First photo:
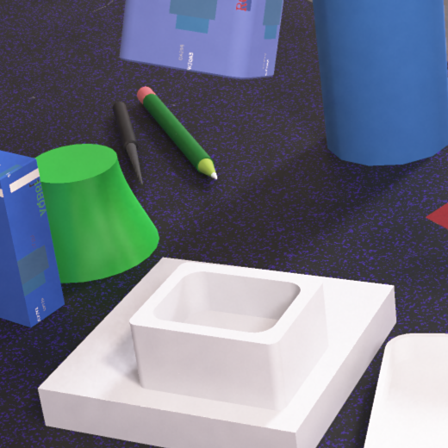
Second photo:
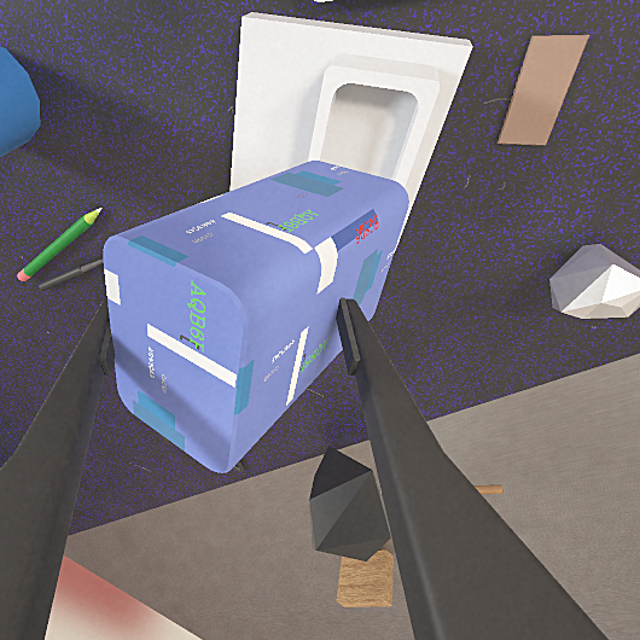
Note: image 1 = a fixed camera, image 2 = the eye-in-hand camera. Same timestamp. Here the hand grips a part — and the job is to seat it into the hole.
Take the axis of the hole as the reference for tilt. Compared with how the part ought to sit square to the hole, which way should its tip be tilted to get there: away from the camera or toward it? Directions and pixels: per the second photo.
Toward it

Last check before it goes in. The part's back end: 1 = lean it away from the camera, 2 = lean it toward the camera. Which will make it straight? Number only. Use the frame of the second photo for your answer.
1

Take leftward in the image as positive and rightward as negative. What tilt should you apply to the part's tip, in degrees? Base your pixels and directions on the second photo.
20°

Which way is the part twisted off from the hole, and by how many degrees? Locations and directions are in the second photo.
Counterclockwise, 3°

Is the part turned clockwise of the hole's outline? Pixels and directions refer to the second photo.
No.

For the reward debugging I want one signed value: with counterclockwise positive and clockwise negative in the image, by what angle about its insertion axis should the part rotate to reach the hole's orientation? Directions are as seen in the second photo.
-3°
